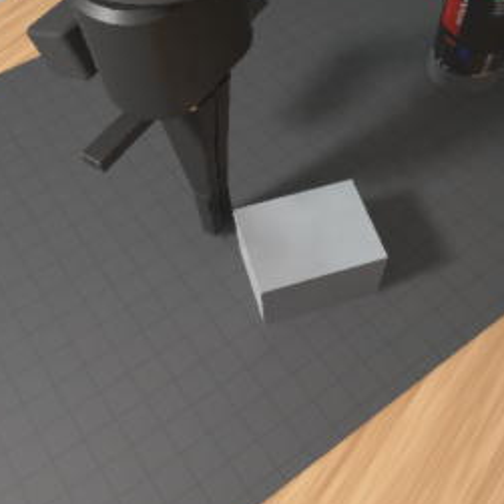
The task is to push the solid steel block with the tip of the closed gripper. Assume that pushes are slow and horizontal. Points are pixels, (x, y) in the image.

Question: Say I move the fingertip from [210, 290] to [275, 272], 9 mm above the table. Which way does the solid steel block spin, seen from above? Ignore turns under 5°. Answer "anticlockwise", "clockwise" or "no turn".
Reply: no turn
